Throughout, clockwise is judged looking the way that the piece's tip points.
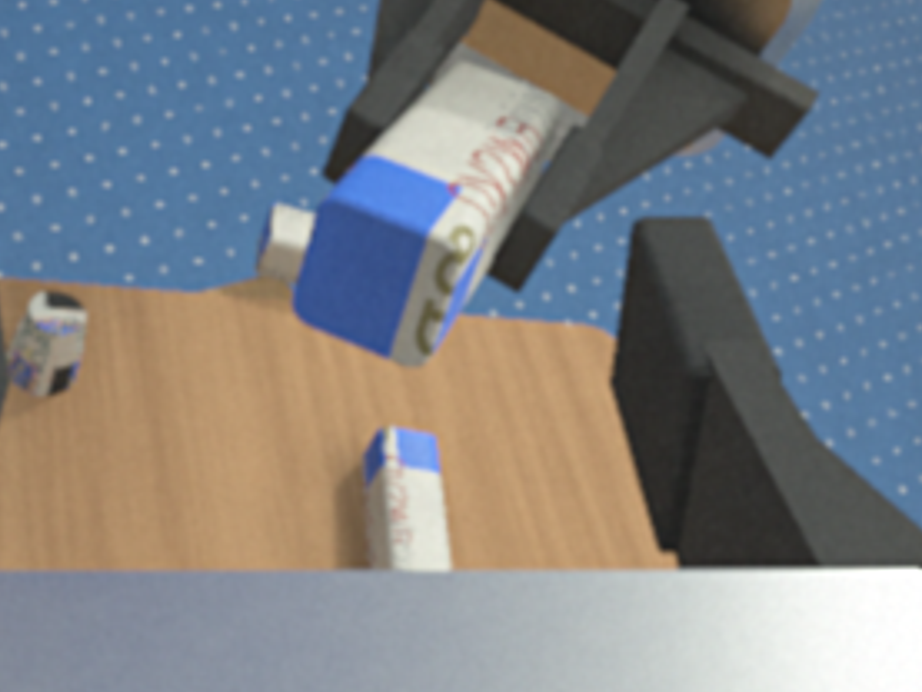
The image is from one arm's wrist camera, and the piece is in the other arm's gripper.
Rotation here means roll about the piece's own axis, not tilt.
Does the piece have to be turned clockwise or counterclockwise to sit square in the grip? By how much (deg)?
10 degrees counterclockwise

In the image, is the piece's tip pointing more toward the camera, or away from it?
Toward
